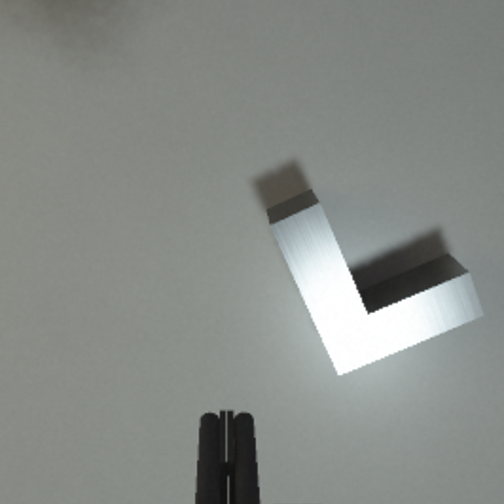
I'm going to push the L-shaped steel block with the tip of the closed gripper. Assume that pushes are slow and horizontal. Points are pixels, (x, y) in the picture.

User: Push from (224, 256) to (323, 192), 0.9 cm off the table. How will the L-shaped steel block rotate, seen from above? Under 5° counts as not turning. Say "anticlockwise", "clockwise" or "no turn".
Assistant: clockwise
